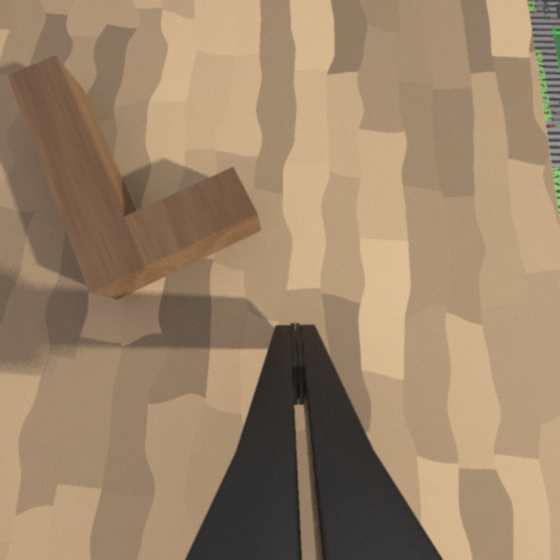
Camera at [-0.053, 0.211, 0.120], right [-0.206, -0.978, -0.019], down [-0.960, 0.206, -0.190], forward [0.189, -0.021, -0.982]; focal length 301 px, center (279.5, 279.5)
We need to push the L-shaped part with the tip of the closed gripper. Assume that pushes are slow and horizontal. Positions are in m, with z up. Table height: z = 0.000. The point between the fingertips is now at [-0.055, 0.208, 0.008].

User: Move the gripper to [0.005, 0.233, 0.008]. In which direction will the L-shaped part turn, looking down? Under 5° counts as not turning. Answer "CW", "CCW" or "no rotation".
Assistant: CCW

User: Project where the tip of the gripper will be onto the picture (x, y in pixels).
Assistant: [200, 205]

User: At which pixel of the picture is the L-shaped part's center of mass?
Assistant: [119, 190]

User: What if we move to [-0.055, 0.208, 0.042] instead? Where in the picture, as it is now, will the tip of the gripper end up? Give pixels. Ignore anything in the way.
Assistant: [299, 341]
